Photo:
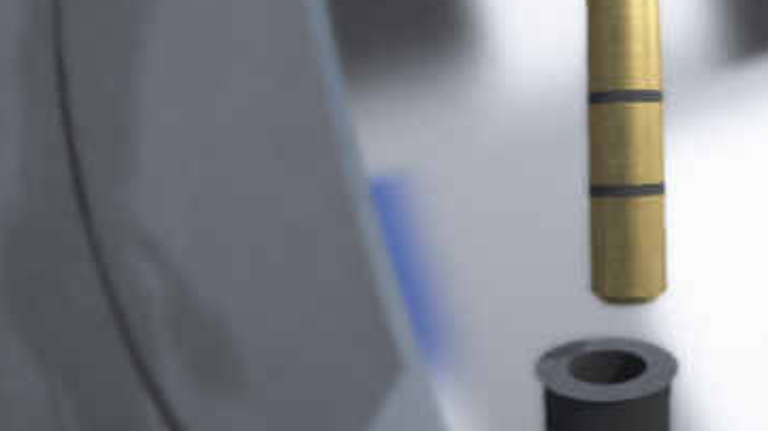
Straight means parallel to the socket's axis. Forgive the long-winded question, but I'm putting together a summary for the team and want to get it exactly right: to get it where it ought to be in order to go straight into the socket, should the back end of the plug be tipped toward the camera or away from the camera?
Toward

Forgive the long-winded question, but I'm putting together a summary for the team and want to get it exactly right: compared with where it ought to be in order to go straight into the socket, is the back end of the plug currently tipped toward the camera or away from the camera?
Away

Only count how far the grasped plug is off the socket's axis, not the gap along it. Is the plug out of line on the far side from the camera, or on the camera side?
On the camera side, 1.4 mm.

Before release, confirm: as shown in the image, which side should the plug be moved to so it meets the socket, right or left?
Left
